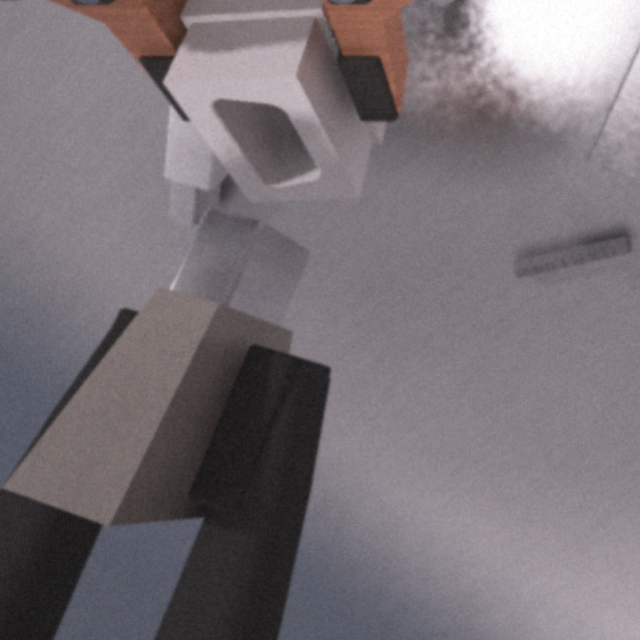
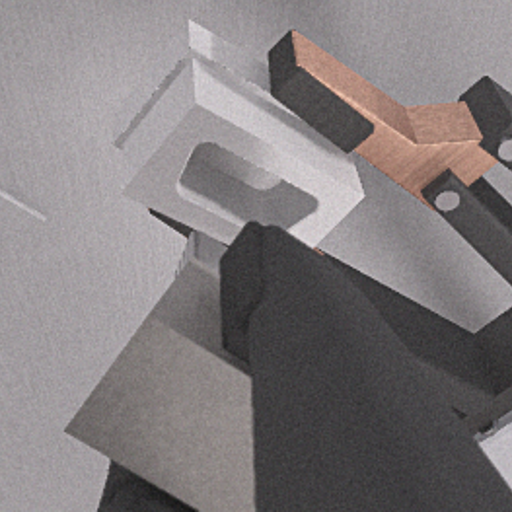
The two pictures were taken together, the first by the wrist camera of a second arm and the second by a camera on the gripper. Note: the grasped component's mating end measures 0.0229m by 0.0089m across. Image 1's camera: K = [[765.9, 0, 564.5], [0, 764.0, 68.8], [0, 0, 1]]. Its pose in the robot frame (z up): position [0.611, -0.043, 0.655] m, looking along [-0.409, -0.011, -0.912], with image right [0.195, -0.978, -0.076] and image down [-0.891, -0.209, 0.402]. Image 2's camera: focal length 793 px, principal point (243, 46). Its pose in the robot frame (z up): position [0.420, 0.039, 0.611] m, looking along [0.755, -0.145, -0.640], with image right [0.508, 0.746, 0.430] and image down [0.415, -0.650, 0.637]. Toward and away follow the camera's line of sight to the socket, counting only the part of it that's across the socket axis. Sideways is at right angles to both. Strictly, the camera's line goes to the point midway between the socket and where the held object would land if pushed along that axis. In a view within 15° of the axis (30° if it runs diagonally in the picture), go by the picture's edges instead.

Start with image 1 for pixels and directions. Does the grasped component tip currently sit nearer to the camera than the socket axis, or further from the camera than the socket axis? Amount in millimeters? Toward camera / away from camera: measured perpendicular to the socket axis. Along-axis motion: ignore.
Nearer, 1.8 mm
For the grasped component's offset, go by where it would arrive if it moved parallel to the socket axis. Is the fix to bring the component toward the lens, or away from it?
Away from the lens, 1.8 mm.
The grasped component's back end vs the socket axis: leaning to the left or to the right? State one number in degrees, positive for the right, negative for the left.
-6
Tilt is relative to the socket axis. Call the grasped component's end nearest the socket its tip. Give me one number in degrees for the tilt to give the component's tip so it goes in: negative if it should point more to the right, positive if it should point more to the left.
+6°
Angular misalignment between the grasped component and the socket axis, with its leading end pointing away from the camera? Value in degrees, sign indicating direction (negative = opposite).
-20
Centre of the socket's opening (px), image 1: (270, 145)
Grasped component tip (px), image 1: (265, 232)
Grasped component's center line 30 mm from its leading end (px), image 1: (179, 429)
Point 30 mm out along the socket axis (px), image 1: (217, 305)
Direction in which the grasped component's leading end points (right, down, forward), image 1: [0.25, -0.87, 0.43]
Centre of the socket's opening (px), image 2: (245, 194)
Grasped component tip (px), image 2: (239, 286)
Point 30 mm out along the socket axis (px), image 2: (264, 339)
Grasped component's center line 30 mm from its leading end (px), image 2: (250, 407)
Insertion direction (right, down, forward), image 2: [-0.09, -0.51, 0.86]
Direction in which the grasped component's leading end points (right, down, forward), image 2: [-0.05, -0.17, 0.98]
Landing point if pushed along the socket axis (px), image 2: (230, 209)
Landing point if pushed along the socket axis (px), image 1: (292, 145)
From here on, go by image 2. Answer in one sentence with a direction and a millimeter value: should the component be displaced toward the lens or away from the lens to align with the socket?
It should be displaced 2.8 mm toward the lens.
